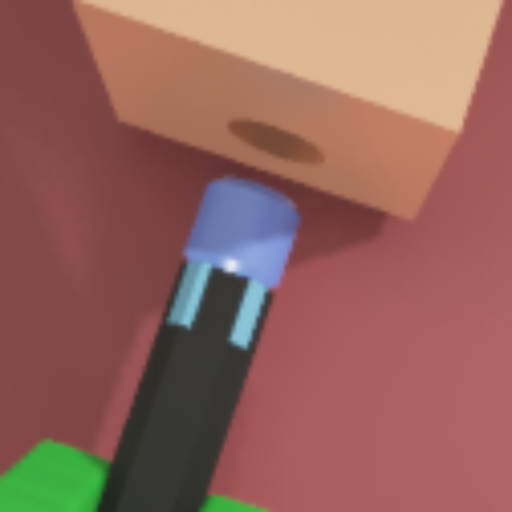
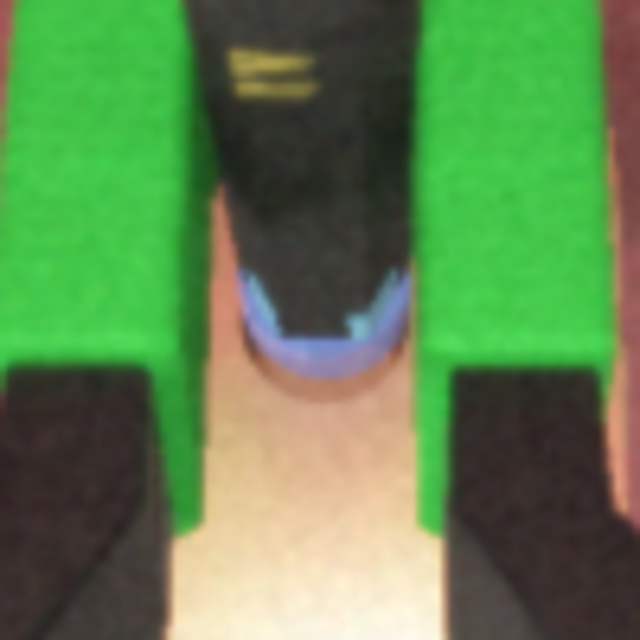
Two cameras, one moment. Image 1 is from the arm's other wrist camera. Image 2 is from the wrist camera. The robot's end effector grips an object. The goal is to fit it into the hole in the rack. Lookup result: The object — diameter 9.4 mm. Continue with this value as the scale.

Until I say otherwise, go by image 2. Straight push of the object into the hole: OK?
Yes. It's lined up and straight, so guide it straight in.

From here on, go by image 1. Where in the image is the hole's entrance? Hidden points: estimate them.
x=277, y=142

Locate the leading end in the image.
x=257, y=192

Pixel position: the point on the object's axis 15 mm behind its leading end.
x=207, y=340

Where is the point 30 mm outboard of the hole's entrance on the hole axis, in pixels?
x=175, y=438

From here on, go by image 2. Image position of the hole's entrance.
x=325, y=320

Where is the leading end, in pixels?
x=326, y=301

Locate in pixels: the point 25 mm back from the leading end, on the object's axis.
x=317, y=188

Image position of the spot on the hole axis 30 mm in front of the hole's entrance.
x=312, y=188

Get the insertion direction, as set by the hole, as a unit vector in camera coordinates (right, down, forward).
[0.00, 0.35, 0.94]

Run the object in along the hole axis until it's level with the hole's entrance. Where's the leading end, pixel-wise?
x=328, y=321

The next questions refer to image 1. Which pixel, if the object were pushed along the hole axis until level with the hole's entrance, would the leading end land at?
x=275, y=142
